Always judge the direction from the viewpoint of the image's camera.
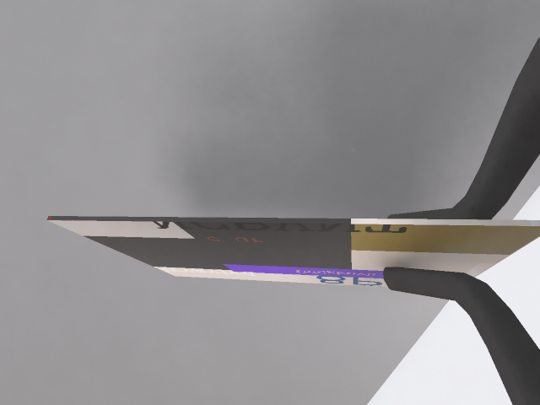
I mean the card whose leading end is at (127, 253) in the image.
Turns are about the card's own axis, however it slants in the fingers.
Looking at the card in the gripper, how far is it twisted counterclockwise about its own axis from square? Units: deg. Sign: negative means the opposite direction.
-15
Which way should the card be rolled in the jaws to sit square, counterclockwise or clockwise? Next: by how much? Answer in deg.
Counterclockwise, 15°
